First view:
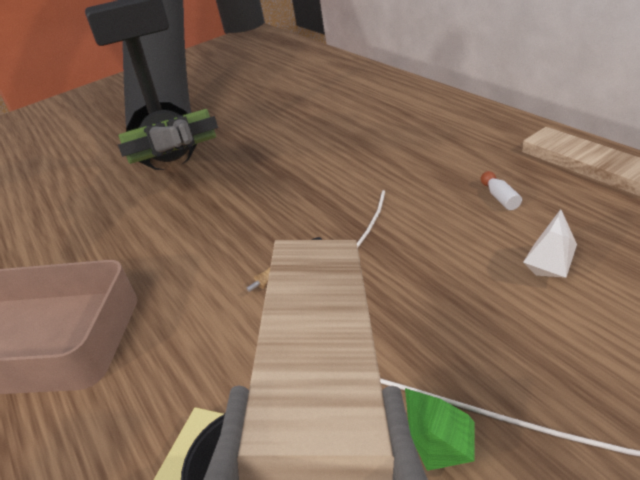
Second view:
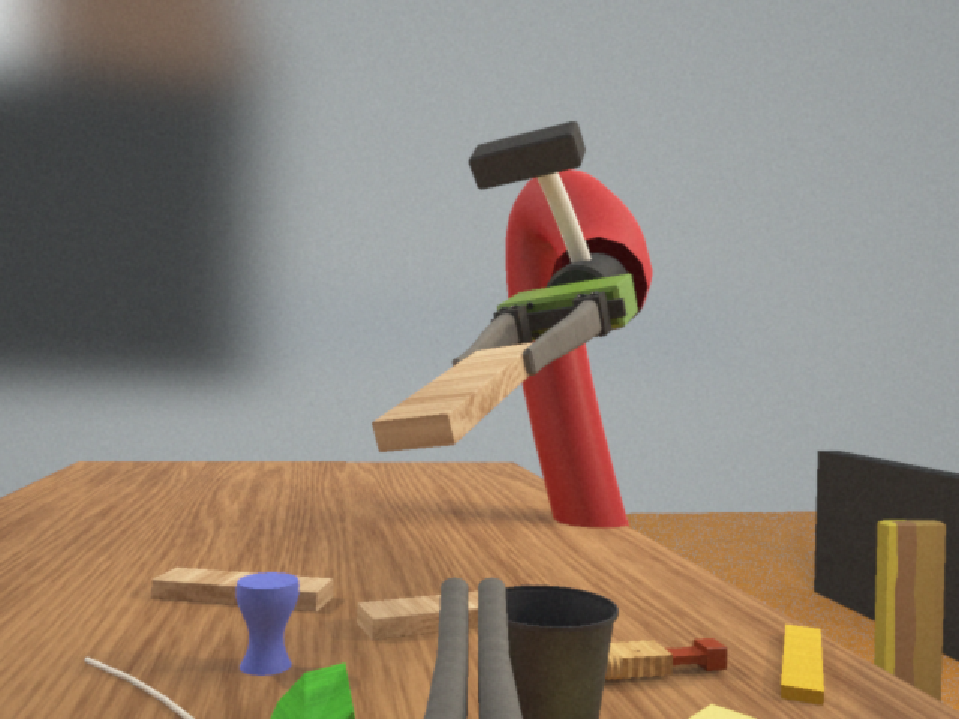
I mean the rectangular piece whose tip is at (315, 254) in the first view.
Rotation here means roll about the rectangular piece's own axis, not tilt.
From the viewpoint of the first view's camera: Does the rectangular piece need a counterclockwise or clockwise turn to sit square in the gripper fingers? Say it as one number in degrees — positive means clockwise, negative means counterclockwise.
0
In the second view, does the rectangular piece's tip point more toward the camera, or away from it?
Toward
